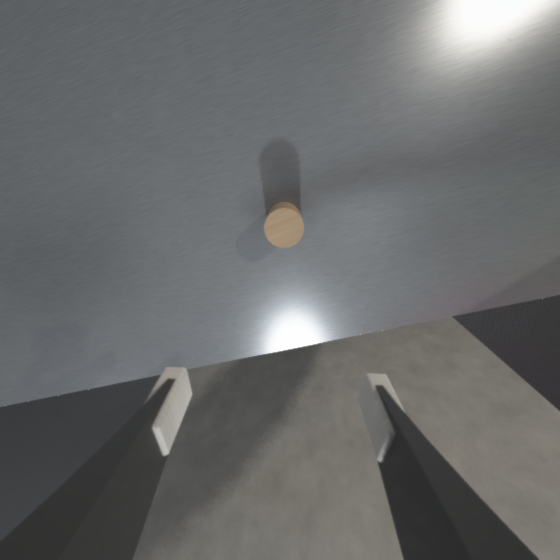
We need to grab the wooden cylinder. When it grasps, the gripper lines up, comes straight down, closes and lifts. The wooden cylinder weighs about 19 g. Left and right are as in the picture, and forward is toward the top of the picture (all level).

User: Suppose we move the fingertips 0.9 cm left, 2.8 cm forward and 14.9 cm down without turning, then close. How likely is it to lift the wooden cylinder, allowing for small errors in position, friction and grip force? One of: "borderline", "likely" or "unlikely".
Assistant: likely
